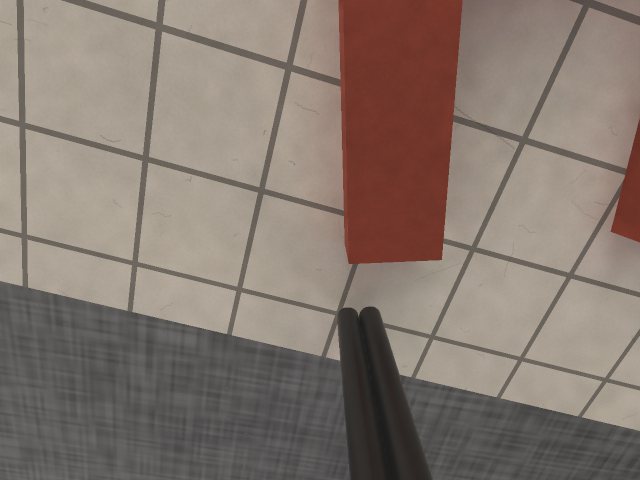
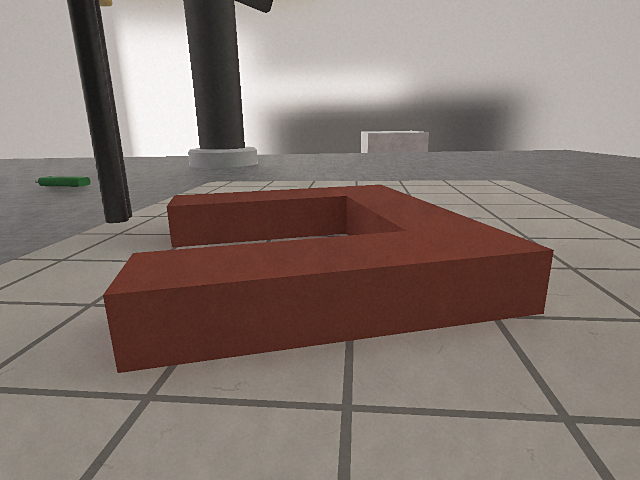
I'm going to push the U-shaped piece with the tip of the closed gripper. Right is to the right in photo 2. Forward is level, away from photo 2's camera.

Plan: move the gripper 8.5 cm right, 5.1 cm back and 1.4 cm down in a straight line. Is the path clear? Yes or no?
No
